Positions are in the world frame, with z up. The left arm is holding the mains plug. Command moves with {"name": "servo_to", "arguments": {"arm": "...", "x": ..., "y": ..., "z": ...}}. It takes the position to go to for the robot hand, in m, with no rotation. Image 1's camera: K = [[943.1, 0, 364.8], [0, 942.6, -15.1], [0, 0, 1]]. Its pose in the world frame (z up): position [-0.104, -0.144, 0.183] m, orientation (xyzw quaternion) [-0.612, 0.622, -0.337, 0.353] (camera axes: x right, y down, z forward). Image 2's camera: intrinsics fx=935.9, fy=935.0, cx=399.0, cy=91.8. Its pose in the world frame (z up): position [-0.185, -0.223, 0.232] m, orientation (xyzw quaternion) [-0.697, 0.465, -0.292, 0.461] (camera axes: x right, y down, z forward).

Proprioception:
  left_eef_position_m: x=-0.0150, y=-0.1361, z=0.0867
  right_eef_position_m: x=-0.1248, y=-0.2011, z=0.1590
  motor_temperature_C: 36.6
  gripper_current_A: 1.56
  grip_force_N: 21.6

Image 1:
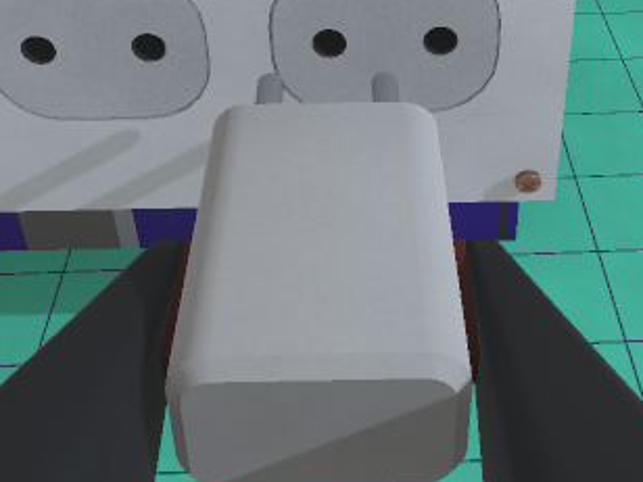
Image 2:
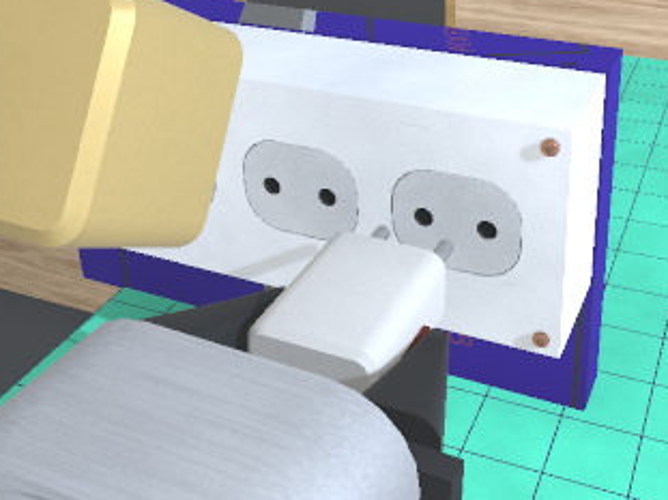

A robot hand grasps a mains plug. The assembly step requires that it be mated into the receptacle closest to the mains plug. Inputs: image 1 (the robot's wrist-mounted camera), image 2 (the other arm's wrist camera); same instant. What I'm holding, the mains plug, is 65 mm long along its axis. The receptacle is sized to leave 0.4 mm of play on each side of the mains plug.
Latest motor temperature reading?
36.6 C
